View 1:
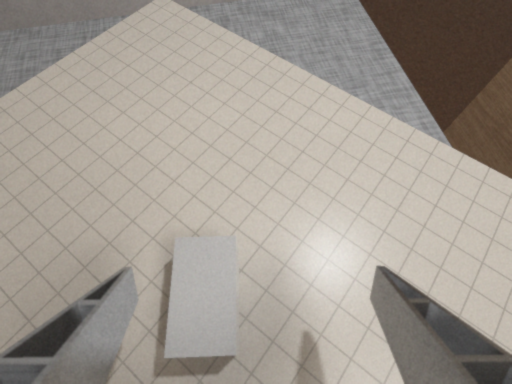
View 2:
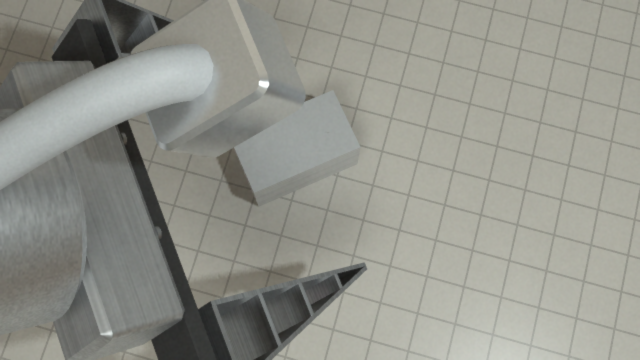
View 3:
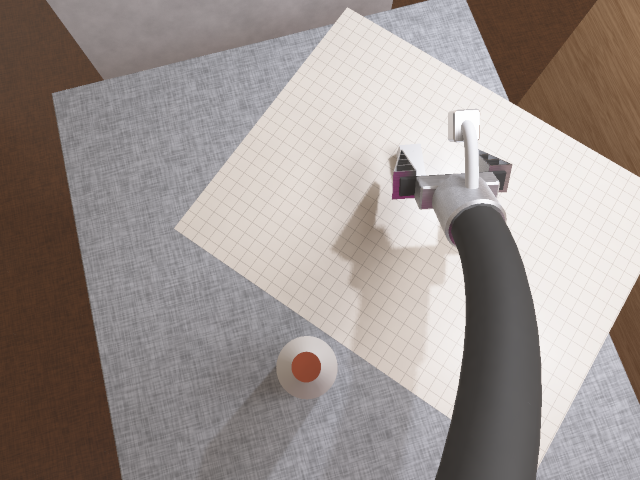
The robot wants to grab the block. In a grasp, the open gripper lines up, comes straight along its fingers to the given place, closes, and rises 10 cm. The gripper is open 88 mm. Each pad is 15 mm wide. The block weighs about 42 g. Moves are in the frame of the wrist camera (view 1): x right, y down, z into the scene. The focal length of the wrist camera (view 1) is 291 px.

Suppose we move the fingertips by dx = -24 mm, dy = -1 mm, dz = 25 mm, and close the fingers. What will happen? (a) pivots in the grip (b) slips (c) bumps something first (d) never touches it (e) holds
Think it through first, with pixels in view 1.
Open fingertips: (105, 264) and (298, 263)
Their height above the table: 36 mm
Way in: clear.
Between the pads: nothing. They close 2 mm to the side of it.
Answer: d
